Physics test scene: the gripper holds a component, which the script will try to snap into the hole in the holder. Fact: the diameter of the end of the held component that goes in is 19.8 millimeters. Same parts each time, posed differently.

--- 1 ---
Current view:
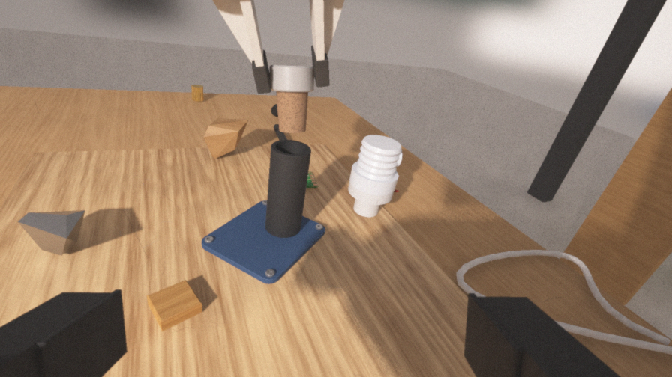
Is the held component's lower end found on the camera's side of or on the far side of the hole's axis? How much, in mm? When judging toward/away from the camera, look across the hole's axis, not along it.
far side, 4.5 mm
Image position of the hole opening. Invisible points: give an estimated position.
[291, 147]
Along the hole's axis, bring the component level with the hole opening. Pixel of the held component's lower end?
[291, 144]

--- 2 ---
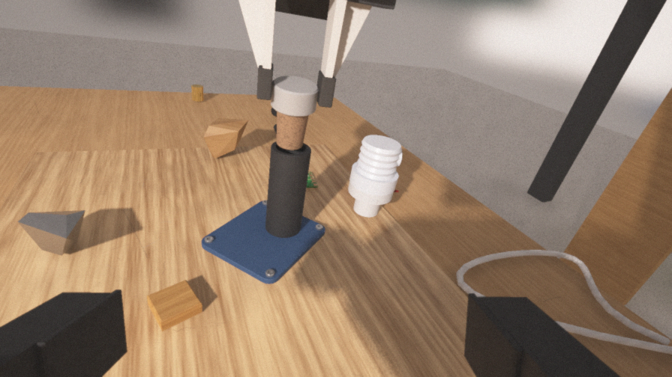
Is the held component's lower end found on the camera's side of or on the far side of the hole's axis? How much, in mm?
far side, 1.1 mm
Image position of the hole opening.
[291, 147]
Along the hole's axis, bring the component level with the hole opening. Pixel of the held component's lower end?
[289, 146]

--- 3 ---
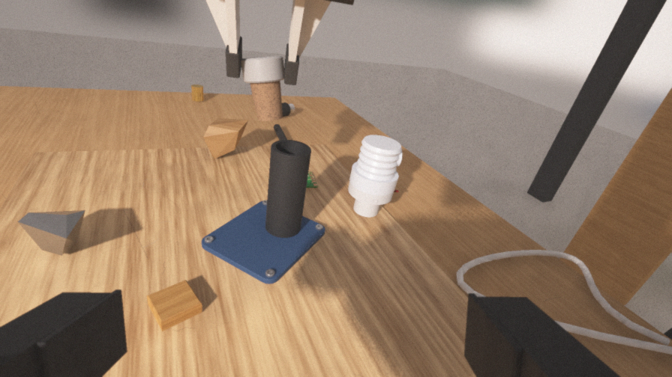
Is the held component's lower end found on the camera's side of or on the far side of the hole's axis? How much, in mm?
far side, 24.9 mm
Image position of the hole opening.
[291, 147]
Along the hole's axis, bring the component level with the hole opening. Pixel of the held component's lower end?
[269, 131]

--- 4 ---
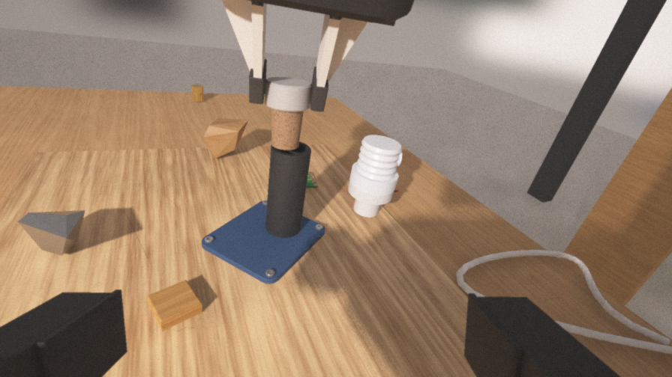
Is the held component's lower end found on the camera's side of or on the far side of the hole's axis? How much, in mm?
camera's side, 3.3 mm
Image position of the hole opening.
[291, 147]
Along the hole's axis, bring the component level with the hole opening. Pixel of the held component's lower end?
[284, 148]

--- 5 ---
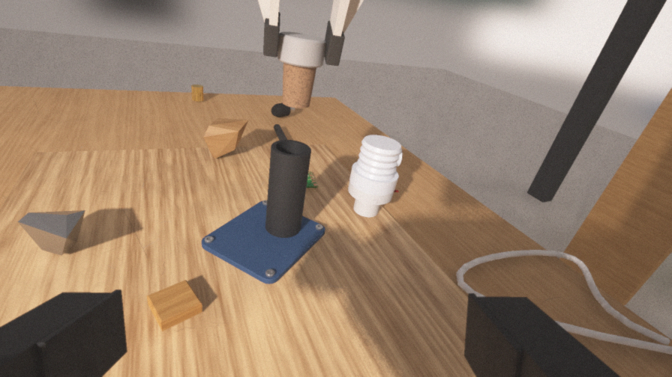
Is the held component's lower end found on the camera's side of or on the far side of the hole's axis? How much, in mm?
far side, 6.5 mm
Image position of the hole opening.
[291, 147]
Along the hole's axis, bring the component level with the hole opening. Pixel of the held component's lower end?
[291, 143]

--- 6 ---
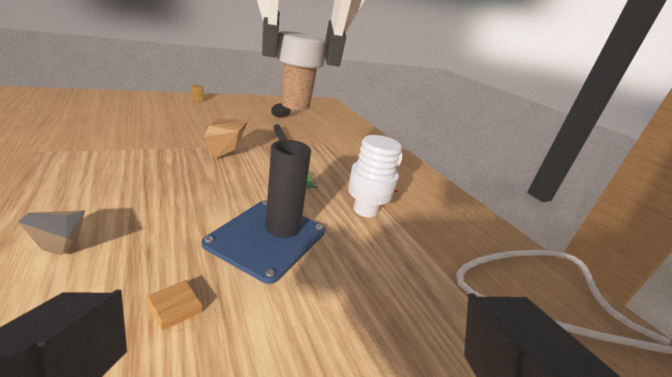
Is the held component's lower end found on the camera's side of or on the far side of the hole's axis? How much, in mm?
0.0 mm
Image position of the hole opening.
[291, 147]
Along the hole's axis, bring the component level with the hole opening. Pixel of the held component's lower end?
[291, 147]

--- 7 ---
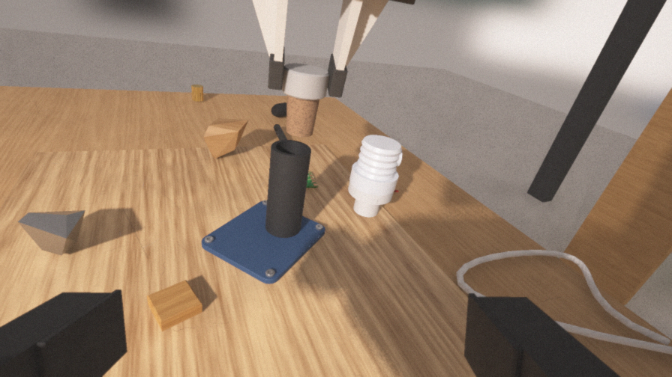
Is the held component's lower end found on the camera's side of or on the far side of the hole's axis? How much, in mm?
far side, 2.4 mm
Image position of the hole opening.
[291, 147]
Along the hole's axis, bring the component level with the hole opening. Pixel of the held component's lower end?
[297, 146]

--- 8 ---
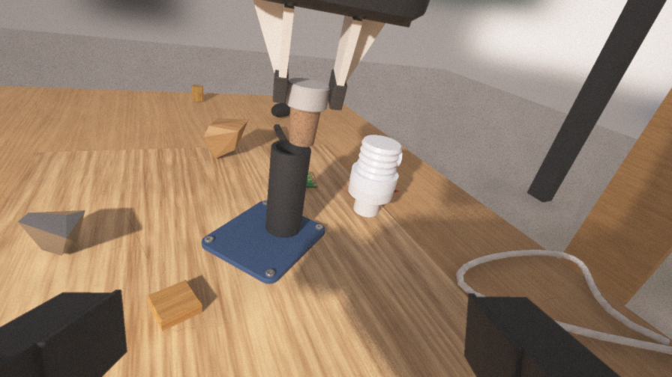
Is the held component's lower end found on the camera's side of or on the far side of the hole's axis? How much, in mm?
far side, 10.6 mm
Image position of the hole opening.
[291, 147]
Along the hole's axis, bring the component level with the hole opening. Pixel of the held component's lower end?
[301, 142]
